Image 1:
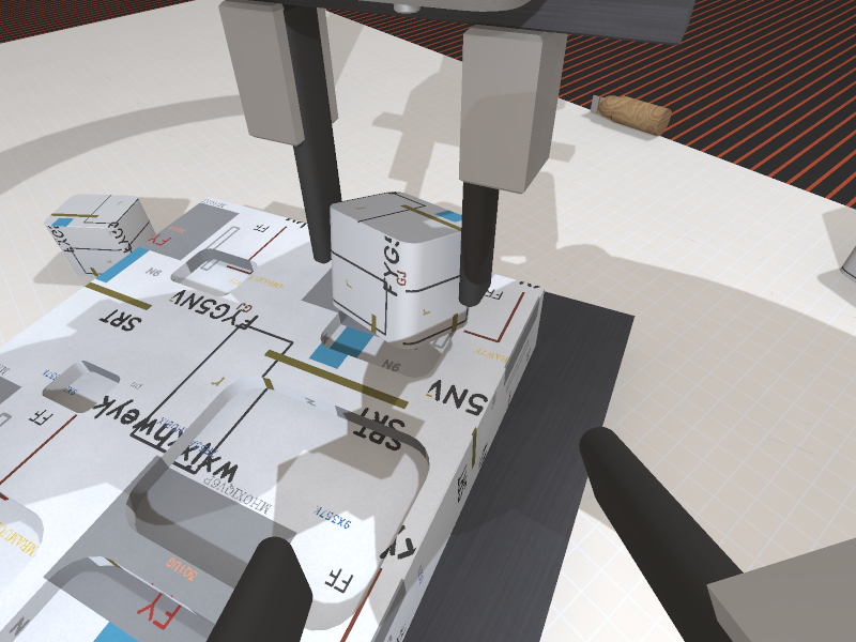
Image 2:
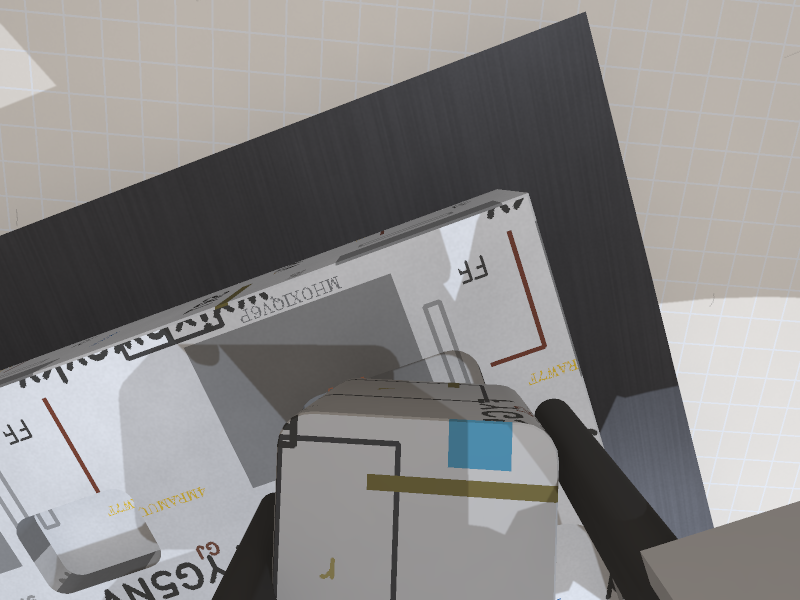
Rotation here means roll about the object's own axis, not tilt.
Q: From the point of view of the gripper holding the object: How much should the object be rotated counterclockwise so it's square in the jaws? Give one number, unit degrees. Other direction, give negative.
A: 21.4
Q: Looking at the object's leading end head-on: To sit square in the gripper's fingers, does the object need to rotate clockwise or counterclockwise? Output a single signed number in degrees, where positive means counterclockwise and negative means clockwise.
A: -21.4
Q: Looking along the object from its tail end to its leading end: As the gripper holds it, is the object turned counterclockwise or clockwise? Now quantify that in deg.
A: 21.4 deg clockwise
